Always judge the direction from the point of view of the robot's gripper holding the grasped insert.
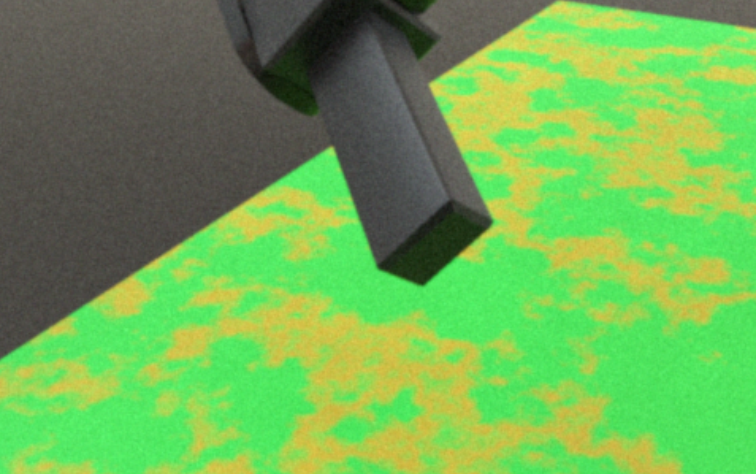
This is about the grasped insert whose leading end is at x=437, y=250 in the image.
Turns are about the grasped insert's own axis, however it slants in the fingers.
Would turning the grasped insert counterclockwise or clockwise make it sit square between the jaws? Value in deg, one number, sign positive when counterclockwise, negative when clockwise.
4

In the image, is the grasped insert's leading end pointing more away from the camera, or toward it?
toward
